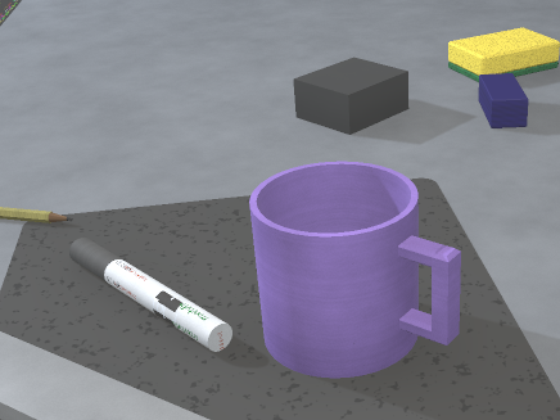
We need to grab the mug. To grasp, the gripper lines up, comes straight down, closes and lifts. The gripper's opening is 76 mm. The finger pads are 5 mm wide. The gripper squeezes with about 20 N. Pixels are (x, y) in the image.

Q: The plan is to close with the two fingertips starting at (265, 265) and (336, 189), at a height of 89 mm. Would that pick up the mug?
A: No.
